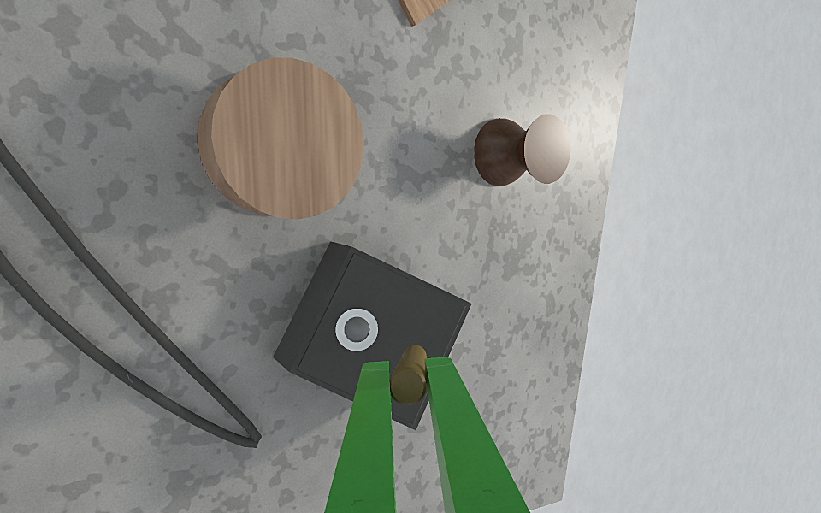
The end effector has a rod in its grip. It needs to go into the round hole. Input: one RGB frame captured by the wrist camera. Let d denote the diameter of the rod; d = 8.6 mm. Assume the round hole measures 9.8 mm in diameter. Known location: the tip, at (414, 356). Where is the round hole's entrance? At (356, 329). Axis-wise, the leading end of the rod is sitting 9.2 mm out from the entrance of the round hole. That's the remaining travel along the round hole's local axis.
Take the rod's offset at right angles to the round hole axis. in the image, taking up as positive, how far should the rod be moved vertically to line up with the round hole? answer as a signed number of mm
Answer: +9.6 mm
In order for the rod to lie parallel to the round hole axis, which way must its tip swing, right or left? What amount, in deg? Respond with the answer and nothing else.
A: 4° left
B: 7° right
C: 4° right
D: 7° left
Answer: D
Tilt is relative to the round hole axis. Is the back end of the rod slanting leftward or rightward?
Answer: It slants leftward.
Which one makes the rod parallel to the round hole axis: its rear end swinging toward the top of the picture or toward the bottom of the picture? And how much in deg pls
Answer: Up, 1°
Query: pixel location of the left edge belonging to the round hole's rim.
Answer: (344, 329)
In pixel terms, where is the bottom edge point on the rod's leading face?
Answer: (414, 366)
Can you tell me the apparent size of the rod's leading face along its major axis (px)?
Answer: 21 px
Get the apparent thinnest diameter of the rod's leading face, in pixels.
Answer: 20 px
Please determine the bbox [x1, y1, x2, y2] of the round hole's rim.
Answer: [344, 316, 369, 342]
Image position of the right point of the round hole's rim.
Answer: (369, 329)
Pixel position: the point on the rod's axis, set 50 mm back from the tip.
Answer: (410, 374)
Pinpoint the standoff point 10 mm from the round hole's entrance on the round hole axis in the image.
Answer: (356, 330)
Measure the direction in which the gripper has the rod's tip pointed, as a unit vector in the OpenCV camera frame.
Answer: [0.03, 0.10, 0.99]
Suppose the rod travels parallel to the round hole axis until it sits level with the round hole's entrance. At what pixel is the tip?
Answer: (412, 354)
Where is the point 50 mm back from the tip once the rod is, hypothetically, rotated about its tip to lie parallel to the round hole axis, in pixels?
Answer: (434, 371)
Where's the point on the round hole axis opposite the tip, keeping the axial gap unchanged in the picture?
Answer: (356, 330)
